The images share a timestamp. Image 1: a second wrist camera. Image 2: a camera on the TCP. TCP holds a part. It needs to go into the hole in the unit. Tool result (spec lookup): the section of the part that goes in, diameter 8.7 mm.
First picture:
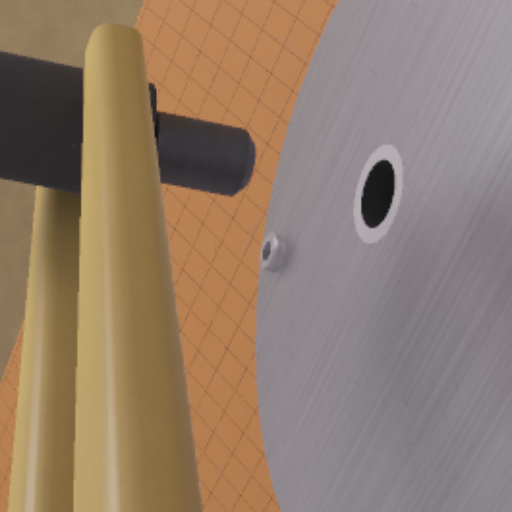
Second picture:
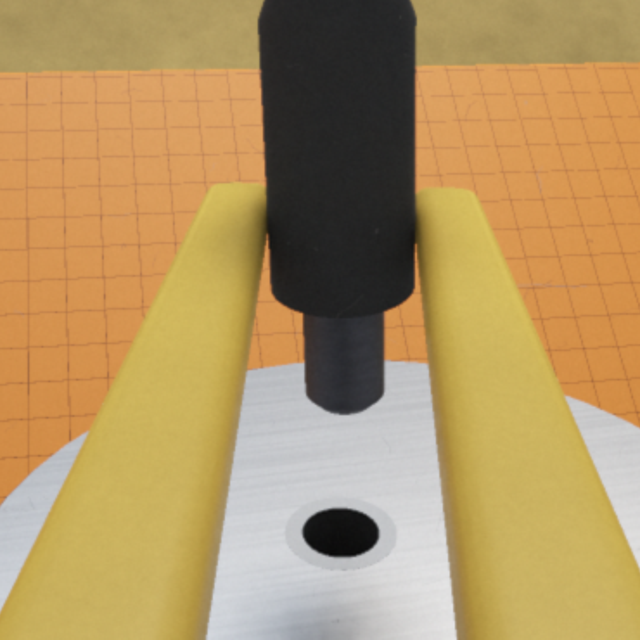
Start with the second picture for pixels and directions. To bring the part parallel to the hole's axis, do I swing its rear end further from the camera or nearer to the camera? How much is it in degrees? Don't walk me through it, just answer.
nearer, 1 degree

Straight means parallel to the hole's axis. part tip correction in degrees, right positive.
-2

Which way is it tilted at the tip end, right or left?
right

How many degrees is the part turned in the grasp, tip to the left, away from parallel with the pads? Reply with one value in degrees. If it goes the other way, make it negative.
-2

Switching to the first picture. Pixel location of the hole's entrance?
(378, 193)

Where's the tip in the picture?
(247, 164)

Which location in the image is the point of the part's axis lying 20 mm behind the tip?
(92, 133)

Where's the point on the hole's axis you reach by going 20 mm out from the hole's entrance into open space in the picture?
(232, 161)

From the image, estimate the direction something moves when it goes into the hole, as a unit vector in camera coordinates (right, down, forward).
[0.96, 0.21, 0.20]

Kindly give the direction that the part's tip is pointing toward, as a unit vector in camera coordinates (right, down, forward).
[0.97, 0.19, 0.15]

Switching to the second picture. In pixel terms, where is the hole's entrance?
(340, 532)

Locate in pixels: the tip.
(345, 399)

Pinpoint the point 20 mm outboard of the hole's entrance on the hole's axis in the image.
(344, 384)

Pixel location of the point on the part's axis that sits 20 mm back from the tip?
(341, 232)

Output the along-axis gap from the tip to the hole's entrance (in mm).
18 mm

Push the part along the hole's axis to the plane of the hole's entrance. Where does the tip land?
(341, 532)

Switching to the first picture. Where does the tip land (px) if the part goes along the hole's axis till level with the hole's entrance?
(378, 193)

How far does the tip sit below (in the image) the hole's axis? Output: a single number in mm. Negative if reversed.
0
